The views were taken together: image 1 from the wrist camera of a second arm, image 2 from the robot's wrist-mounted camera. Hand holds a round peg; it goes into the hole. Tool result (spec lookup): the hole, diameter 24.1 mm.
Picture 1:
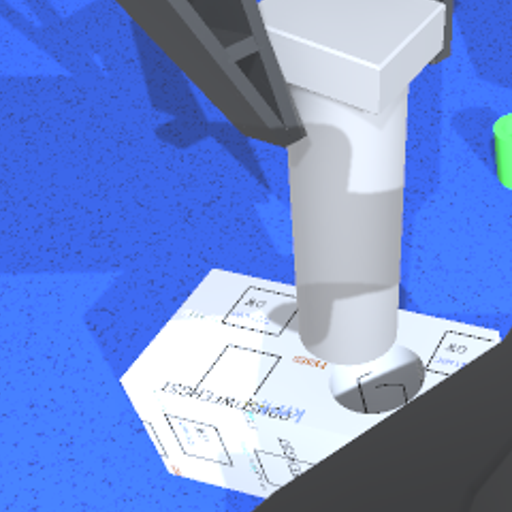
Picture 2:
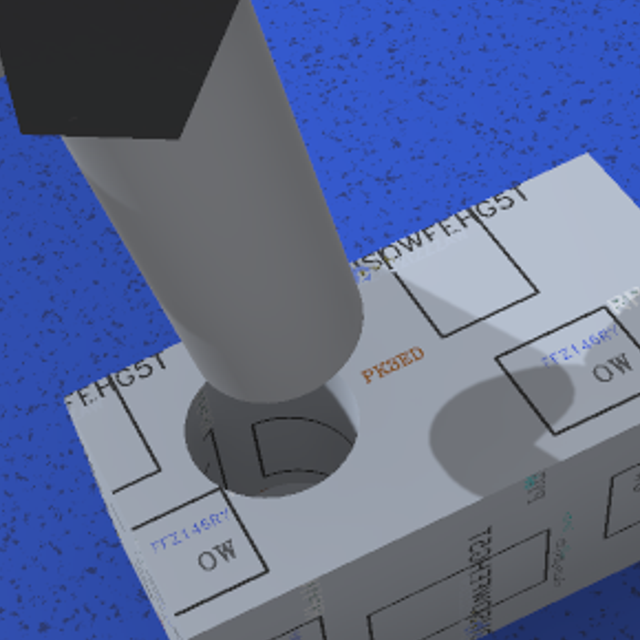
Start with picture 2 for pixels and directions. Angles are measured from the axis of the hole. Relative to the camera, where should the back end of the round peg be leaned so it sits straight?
Away from the camera
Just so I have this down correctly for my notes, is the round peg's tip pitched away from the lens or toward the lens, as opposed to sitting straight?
Away
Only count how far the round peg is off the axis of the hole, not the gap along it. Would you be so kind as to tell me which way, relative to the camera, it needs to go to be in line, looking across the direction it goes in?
Toward the camera
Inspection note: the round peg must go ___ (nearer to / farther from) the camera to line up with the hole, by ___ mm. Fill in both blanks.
Nearer to, 2.9 mm
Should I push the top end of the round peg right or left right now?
Right
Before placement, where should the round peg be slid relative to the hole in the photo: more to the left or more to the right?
It should be slid more to the left.
